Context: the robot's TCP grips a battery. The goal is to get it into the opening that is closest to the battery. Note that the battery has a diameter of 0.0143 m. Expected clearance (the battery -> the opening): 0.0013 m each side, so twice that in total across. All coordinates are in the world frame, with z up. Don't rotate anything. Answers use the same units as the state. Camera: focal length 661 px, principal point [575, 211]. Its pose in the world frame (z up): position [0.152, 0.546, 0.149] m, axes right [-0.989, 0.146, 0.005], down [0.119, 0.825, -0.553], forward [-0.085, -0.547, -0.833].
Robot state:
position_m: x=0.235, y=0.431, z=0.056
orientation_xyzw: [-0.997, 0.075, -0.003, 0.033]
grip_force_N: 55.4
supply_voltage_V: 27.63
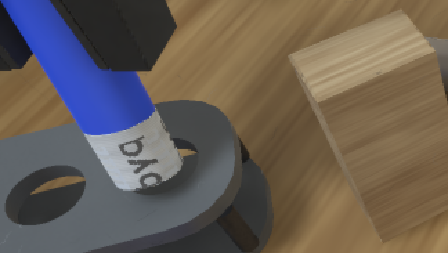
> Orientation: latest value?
[-0.997, 0.075, -0.003, 0.033]
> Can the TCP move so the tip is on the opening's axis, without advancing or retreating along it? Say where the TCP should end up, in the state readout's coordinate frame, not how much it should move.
x=0.235, y=0.426, z=0.056
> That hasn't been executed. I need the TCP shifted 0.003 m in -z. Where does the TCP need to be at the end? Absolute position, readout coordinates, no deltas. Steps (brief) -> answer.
Now at x=0.235, y=0.431, z=0.056
Move by x=0.000, y=0.000, z=-0.003
x: 0.235 + 0.000 = 0.235
y: 0.431 + 0.000 = 0.431
z: 0.056 - 0.003 = 0.053
Answer: x=0.235, y=0.431, z=0.053
